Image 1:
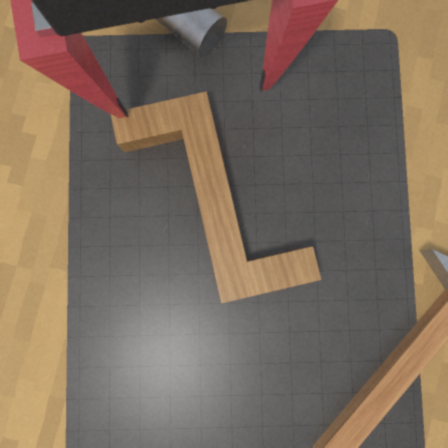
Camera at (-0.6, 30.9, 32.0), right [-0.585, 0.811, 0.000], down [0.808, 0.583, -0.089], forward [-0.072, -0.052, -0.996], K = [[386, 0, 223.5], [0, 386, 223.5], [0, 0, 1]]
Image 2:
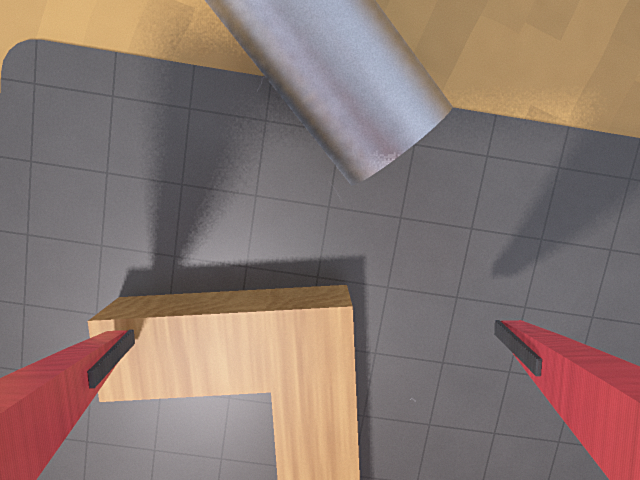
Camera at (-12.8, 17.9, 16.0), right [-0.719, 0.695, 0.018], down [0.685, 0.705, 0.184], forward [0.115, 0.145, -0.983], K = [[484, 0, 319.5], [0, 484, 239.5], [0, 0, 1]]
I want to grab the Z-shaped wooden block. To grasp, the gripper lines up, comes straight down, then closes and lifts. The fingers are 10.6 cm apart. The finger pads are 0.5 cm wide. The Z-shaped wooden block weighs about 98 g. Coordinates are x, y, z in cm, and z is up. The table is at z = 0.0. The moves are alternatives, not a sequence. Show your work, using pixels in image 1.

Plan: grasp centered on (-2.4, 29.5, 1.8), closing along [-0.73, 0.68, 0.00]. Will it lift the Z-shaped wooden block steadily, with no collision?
Open fingertips: (157, 241) and (289, 215)
Their height above the table: 1.8 cm
Way in: clear.
The fingers overlap it by 0.5 cm from their tips.
Width at the pads: 2.5 cm
Once gripped, the pads press on it head-on.
Weight: about 98 g
Center of mass: (214, 197), 2.7 cm horizontally from the middle of where it's gripped
The pads can hold that.
Answer: Yes

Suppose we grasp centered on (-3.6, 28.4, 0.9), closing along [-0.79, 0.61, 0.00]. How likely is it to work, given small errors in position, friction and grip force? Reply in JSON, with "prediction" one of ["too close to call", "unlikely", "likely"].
Open fingertips: (157, 227) and (282, 191)
Their height above the table: 0.9 cm
Way in: clear.
The fingers overlap it by 1.4 cm from their tips.
Width at the pads: 2.5 cm
Once gripped, the pads press on it head-on.
Weight: about 98 g
Center of mass: (214, 197), 1.1 cm horizontally from the middle of where it's gripped
The pads can hold that.
Answer: {"prediction": "likely"}

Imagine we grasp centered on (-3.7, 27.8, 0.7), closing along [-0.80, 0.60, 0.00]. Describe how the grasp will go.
Open fingertips: (153, 224) and (276, 186)
Their height above the table: 0.7 cm
Way in: clear.
The fingers overlap it by 1.7 cm from their tips.
Width at the pads: 2.5 cm
Once gripped, the pads press on it head-on.
Weight: about 98 g
Center of mass: (214, 197), 0.6 cm horizontally from the middle of where it's gripped
The pads can hold that.
Answer: It's held firmly, and lifts cleanly.

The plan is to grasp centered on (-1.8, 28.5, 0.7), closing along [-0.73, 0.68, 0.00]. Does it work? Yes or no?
Open fingertips: (144, 241) and (272, 215)
Their height above the table: 0.7 cm
Way in: clear.
The fingers overlap it by 1.6 cm from their tips.
Width at the pads: 2.5 cm
Once gripped, the pads press on it head-on.
Weight: about 98 g
Center of mass: (214, 197), 2.4 cm horizontally from the middle of where it's gripped
The pads can hold that.
Answer: Yes

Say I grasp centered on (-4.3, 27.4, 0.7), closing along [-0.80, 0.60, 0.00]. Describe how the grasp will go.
Open fingertips: (153, 215) and (277, 177)
Their height above the table: 0.7 cm
Way in: clear.
The fingers overlap it by 1.6 cm from their tips.
Width at the pads: 2.5 cm
Once gripped, the pads press on it head-on.
Weight: about 98 g
Center of mass: (214, 197), 0.1 cm horizontally from the middle of where it's gripped
The pads can hold that.
Answer: It's held firmly, and lifts cleanly.
